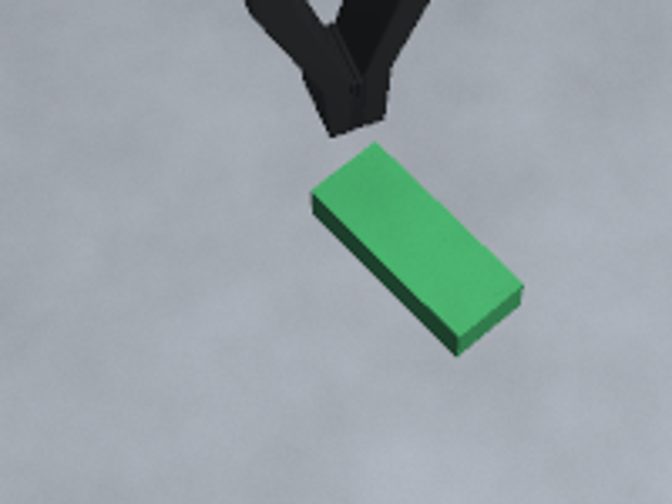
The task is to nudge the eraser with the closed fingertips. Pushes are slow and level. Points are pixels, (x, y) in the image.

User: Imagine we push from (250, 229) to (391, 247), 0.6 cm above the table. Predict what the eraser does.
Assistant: It slides, and turns clockwise by about 20° (seen from above).
